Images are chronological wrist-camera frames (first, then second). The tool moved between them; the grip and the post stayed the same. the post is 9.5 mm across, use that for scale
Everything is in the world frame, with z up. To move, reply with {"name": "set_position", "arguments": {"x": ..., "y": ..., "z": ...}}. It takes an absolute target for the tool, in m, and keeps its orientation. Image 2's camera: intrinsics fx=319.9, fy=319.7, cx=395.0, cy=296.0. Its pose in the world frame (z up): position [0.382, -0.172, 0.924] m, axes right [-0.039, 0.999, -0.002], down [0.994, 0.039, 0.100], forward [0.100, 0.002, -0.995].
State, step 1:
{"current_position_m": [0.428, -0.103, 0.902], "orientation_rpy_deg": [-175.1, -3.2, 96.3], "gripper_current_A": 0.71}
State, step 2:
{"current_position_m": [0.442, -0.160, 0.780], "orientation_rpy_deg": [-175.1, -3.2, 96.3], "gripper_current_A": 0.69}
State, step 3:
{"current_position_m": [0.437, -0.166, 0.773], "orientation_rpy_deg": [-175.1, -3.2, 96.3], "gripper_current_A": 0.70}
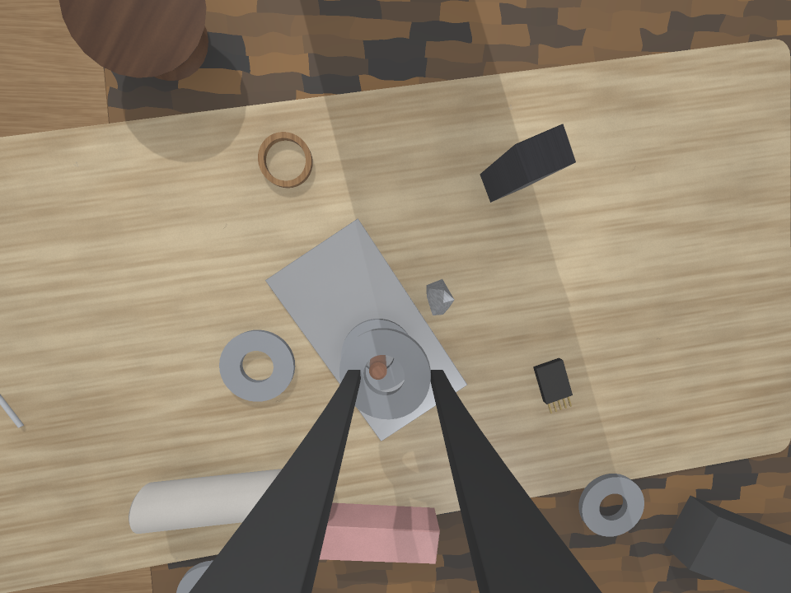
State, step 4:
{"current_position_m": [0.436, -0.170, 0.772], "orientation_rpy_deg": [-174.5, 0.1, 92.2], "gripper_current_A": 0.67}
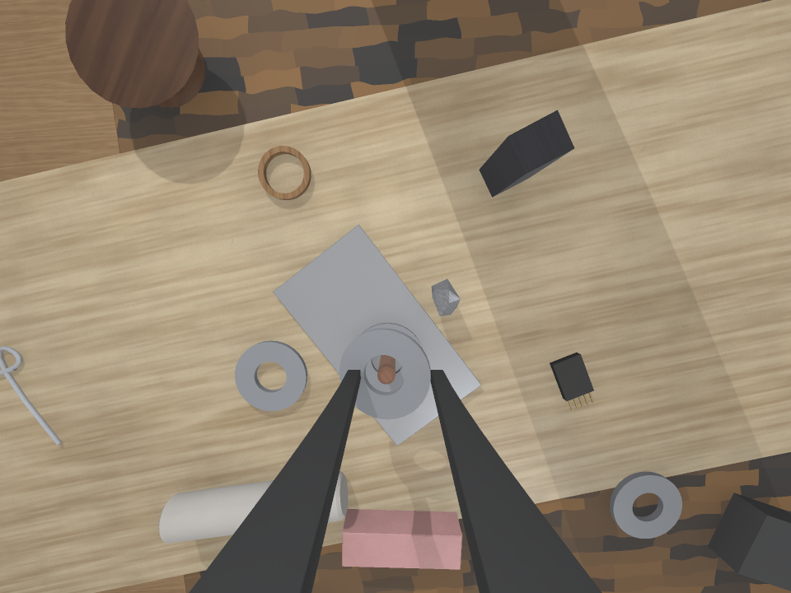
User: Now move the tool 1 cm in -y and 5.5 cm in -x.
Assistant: {"name": "set_position", "arguments": {"x": 0.381, "y": -0.180, "z": 0.772}}
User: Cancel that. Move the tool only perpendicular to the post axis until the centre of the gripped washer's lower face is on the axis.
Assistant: {"name": "set_position", "arguments": {"x": 0.441, "y": -0.170, "z": 0.772}}
